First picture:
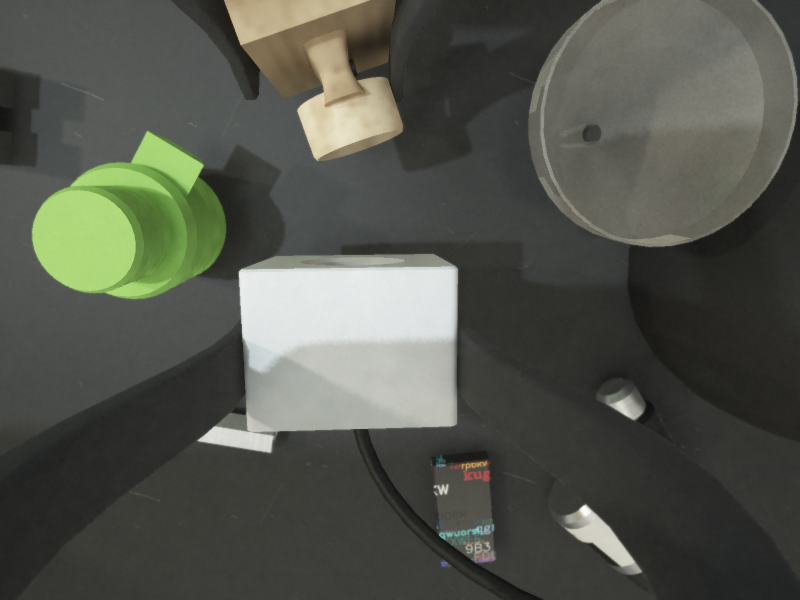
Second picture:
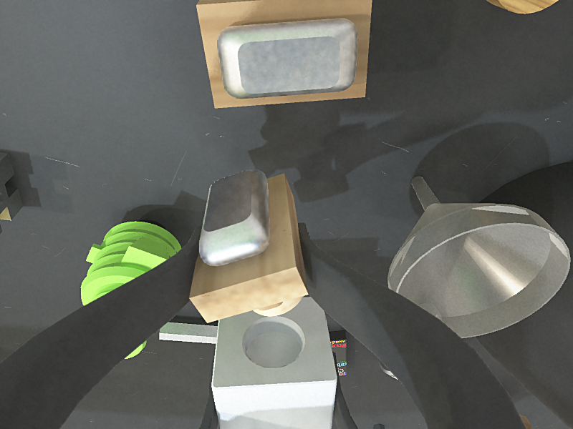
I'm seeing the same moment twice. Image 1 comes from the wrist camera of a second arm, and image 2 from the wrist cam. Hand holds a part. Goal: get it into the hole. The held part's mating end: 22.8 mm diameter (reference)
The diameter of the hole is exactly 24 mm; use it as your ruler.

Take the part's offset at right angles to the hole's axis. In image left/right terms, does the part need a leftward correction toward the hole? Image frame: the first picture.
Yes
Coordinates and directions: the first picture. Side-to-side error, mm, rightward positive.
2.2 mm
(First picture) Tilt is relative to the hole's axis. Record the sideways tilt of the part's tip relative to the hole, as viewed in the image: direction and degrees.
Right, 18°
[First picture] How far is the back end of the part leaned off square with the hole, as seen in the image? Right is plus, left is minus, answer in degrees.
-18°
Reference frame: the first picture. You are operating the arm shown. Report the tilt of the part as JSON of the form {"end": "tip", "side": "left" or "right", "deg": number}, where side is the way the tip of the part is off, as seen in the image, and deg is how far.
{"end": "tip", "side": "right", "deg": 18}
